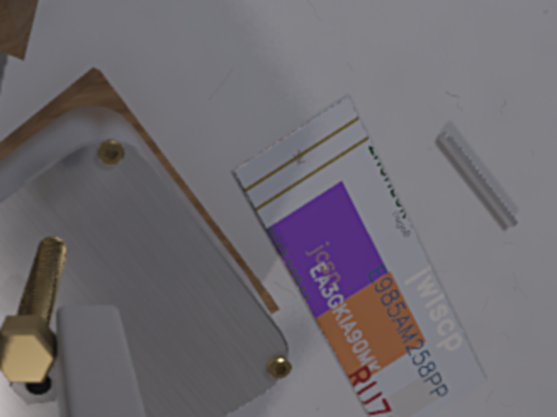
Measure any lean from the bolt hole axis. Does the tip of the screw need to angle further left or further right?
Further left
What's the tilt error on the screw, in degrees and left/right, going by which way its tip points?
11° right
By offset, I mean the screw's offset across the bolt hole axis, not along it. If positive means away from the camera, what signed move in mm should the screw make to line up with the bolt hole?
+39.4 mm
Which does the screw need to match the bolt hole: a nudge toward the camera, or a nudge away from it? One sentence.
It needs a nudge away from the camera.
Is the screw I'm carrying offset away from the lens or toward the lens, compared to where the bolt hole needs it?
It's offset toward the lens.
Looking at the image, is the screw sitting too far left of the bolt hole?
No
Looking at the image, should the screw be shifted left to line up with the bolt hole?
Yes
